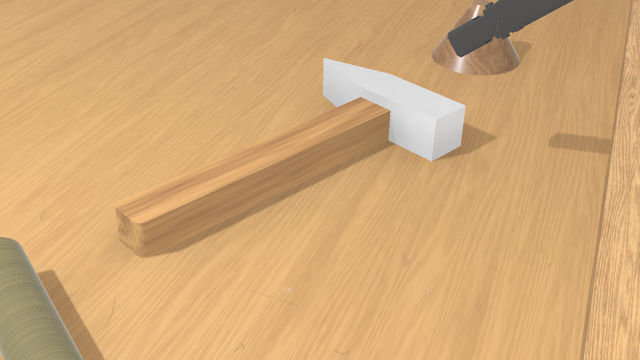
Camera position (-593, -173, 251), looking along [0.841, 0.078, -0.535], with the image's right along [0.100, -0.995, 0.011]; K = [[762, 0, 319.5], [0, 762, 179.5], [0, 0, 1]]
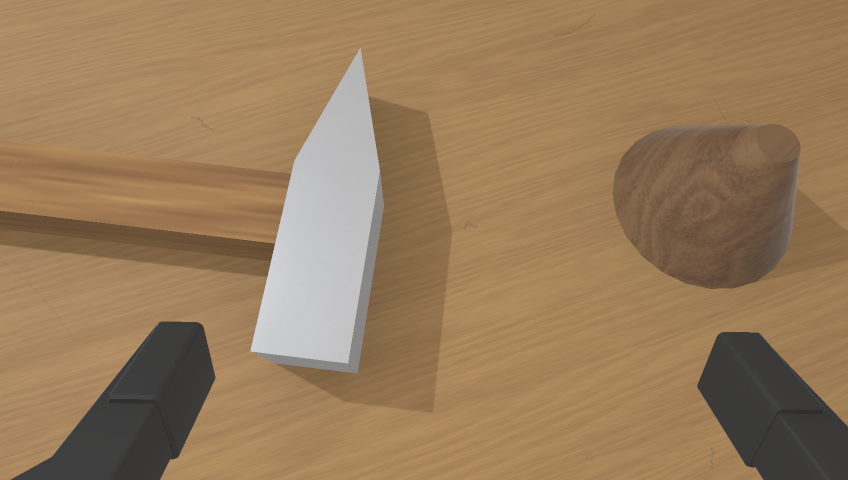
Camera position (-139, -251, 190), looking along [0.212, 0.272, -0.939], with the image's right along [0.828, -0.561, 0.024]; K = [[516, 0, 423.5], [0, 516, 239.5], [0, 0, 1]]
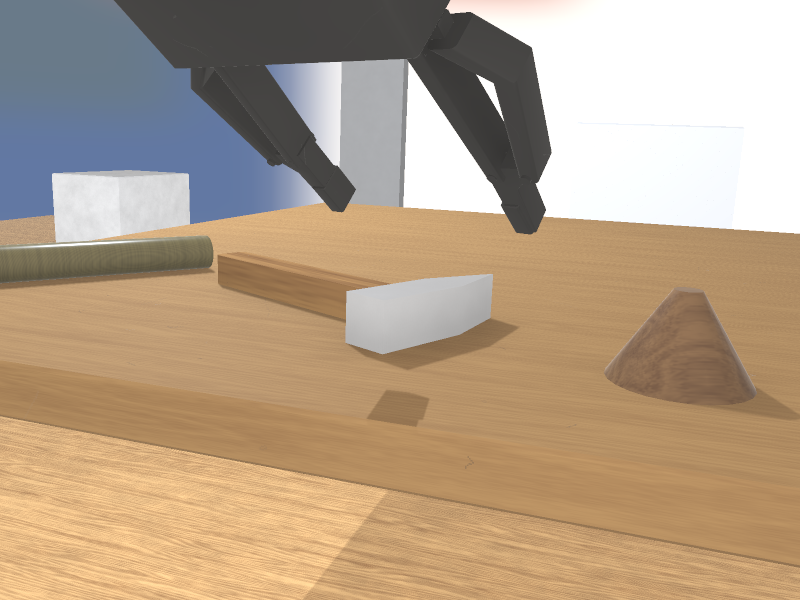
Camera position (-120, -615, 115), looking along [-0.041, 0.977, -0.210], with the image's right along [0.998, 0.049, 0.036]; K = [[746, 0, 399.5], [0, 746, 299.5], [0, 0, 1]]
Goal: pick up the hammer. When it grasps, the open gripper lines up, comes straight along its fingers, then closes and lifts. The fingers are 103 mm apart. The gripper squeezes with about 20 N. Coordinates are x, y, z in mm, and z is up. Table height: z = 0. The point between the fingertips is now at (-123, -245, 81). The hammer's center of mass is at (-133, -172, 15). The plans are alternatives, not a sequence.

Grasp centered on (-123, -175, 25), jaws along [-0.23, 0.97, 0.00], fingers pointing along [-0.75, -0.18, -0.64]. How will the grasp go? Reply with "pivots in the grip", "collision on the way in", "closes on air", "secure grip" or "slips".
pivots in the grip

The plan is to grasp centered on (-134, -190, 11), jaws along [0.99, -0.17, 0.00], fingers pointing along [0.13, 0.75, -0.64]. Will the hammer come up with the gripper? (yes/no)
yes

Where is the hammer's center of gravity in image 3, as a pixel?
(408, 307)

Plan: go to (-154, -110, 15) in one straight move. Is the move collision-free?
No.

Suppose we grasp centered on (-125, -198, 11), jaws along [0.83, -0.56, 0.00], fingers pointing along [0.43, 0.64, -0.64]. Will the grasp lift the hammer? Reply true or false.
true

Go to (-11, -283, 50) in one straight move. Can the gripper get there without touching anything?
Yes.

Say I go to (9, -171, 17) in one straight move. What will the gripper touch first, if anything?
The wooden cone
